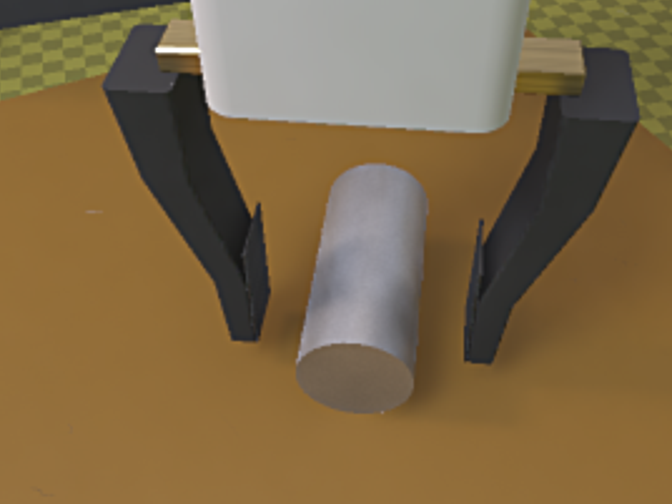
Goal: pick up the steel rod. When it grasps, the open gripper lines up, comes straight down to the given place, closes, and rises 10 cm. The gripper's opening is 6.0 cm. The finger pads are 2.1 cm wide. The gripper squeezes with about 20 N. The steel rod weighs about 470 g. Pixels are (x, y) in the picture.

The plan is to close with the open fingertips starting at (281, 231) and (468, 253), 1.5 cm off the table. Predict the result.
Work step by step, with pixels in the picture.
Way in: clear.
The fingers overlap it by 1.8 cm from their tips.
Width at the pads: 3.3 cm
Once gripped, the pads press on it head-on.
Weight: about 470 g
Center of mass: (367, 283), 1.9 cm horizontally from the middle of where it's gripped
The pads can hold that.
Answer: It's held firmly, and lifts cleanly.
